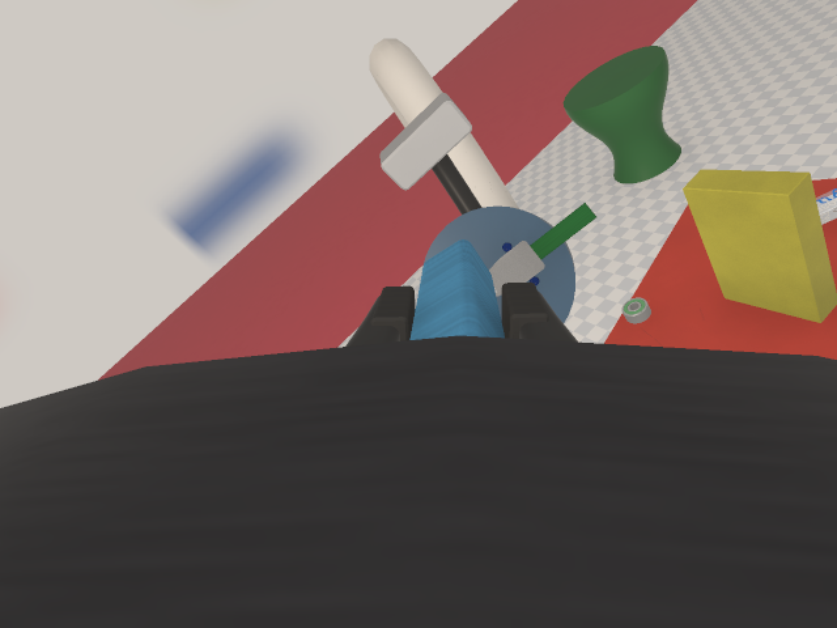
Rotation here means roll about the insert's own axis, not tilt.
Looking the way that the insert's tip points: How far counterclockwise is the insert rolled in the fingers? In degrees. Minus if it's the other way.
+31.0

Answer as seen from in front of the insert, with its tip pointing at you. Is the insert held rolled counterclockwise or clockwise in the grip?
Clockwise

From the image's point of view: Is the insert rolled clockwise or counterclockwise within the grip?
Counterclockwise
